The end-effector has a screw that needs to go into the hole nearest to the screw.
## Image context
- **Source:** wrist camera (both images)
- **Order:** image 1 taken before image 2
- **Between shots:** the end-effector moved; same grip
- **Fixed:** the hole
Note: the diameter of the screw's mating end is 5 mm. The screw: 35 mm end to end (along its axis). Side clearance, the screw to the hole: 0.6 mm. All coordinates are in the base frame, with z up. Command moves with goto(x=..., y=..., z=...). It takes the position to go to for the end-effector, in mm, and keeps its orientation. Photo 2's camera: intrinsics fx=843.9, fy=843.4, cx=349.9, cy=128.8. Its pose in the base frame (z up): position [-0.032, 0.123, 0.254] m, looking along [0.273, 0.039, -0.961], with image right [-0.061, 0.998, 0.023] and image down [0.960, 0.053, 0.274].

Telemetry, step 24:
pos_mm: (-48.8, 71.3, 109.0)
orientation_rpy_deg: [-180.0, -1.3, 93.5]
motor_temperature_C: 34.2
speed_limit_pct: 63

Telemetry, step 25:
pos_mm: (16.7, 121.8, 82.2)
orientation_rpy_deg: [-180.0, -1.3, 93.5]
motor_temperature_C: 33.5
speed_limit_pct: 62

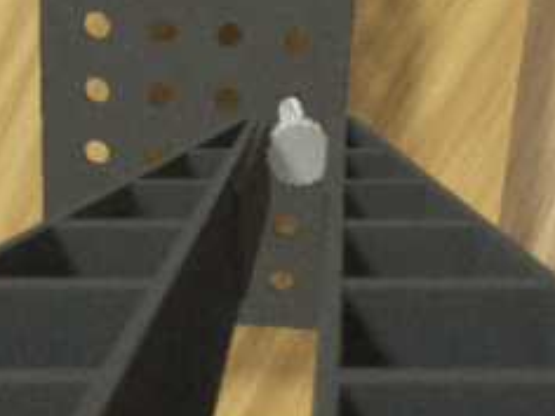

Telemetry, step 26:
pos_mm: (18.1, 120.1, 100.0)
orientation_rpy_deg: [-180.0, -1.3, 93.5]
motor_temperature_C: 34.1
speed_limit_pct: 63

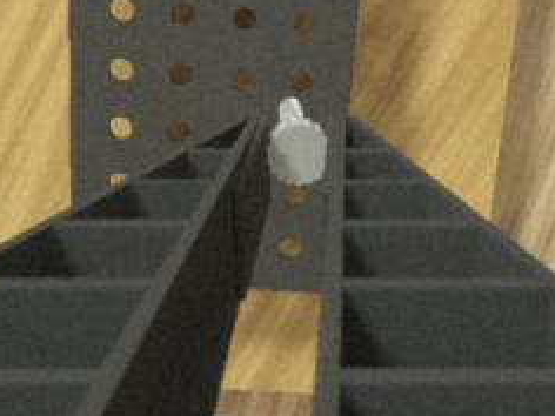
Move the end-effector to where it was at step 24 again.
goto(x=-48.8, y=71.3, z=109.0)

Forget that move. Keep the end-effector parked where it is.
goto(x=18.1, y=120.1, z=100.0)
